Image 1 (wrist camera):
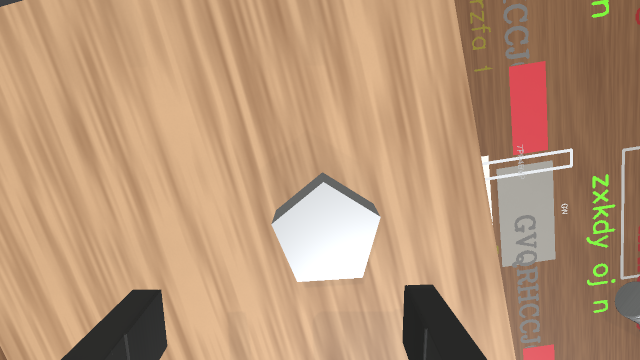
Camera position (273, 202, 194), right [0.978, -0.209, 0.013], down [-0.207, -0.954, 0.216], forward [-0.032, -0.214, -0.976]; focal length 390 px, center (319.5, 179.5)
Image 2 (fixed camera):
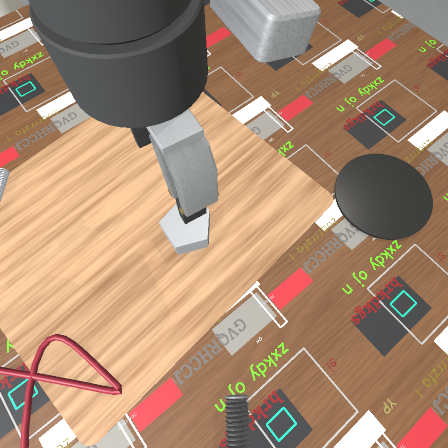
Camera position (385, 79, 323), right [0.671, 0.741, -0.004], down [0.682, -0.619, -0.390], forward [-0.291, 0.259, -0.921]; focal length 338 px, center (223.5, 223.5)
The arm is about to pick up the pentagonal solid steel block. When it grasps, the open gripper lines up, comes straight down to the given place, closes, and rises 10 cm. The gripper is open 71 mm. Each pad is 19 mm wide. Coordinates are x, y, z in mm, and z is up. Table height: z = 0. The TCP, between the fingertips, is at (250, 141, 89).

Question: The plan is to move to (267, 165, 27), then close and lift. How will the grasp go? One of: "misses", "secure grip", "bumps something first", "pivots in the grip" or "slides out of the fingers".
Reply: misses

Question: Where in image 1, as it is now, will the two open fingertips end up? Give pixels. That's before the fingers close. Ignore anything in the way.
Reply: (239, 182) and (401, 180)
